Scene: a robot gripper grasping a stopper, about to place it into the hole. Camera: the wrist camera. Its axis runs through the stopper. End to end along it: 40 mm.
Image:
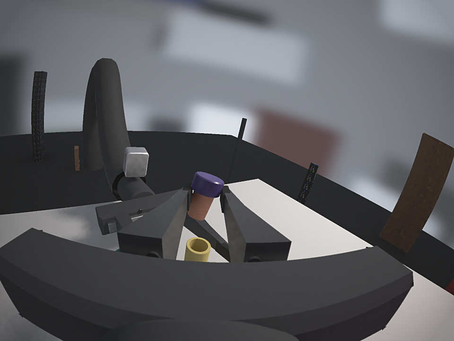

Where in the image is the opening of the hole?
(198, 245)
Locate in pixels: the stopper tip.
(196, 215)
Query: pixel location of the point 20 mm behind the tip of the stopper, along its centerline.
(203, 196)
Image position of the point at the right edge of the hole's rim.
(208, 246)
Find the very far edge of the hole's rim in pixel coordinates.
(199, 239)
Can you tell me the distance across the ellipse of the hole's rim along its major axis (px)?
19
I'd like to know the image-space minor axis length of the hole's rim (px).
13
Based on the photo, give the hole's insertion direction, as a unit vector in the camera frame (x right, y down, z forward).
[-0.22, 0.92, 0.34]
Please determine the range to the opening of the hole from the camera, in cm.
20.5 cm
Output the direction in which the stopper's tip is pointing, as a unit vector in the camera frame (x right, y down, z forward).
[-0.36, 0.92, 0.13]
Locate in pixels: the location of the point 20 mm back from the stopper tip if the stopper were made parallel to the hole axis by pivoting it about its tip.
(199, 197)
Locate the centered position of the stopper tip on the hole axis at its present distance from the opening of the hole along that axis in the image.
(204, 218)
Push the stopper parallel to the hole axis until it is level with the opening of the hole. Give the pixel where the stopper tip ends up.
(191, 242)
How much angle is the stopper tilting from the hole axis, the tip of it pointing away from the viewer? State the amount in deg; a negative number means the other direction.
-11
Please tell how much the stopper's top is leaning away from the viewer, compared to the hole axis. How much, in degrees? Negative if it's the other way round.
11
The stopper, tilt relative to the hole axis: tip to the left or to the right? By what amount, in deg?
8° left
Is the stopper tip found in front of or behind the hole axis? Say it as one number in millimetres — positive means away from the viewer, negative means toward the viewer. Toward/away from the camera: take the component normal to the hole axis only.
1.7
